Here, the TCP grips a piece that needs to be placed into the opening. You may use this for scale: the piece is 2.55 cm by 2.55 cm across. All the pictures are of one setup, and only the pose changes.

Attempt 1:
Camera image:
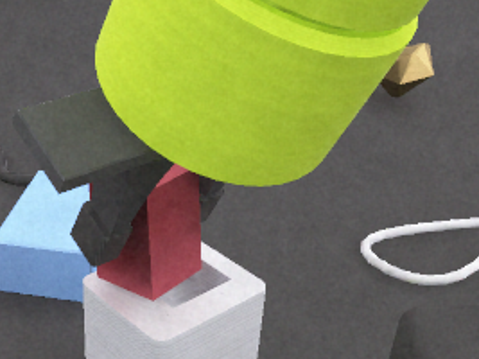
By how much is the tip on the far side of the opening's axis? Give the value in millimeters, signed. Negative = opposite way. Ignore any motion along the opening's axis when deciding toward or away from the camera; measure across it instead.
-4.3
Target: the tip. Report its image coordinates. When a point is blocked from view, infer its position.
(149, 273)

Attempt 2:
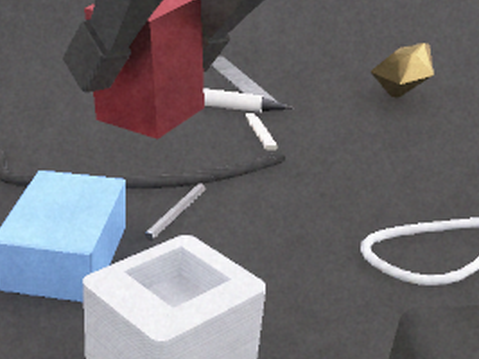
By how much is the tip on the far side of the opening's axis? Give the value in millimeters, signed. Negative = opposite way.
11.5
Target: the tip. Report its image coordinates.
(150, 113)

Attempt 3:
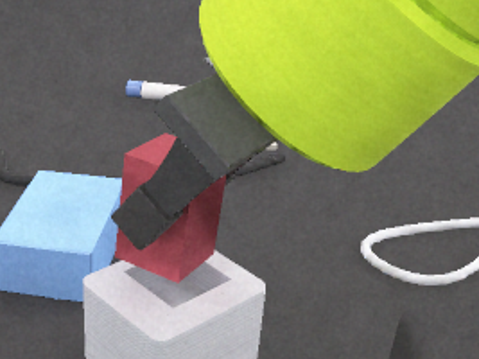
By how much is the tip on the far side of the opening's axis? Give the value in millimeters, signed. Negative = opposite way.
3.4
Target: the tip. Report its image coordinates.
(165, 255)

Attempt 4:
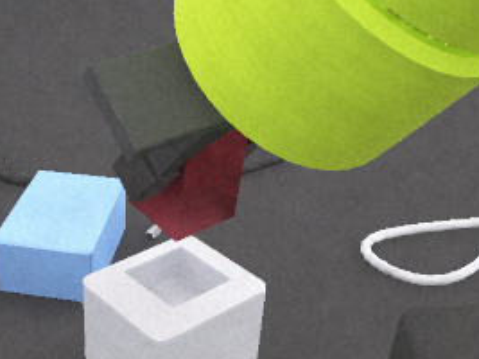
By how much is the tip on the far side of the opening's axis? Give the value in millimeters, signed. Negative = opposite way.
2.5
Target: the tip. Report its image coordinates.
(181, 209)

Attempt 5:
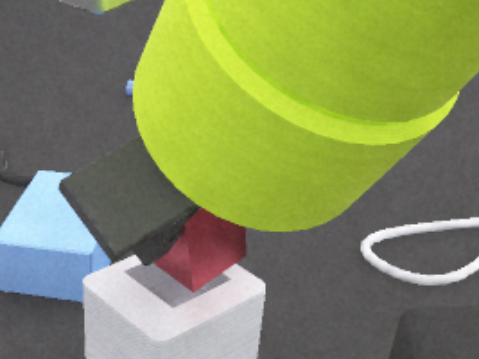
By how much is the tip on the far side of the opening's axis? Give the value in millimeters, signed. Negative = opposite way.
6.6
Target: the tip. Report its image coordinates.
(196, 256)

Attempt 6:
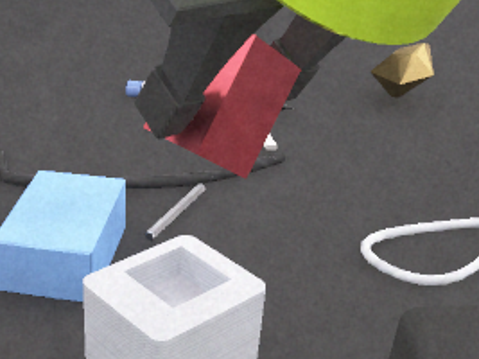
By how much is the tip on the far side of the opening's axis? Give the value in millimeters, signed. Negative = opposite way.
-6.4
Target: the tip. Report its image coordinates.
(194, 153)

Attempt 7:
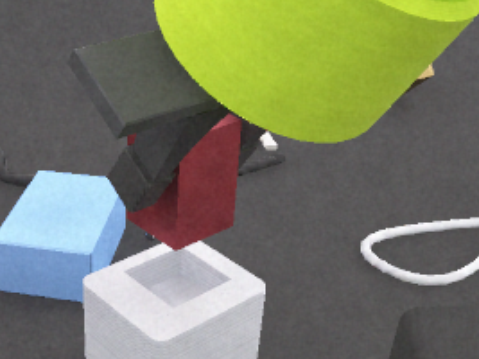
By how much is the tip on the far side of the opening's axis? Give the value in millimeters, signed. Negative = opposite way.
0.0
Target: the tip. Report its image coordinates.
(179, 222)

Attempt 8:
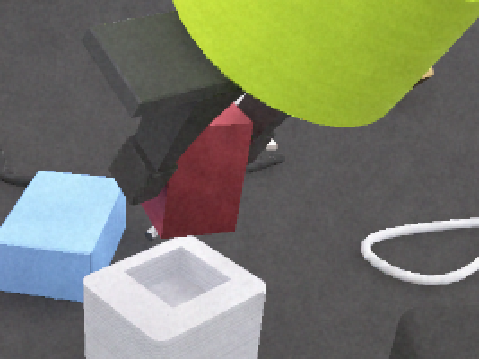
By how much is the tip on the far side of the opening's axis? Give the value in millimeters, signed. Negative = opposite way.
-2.0
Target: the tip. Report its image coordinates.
(185, 214)
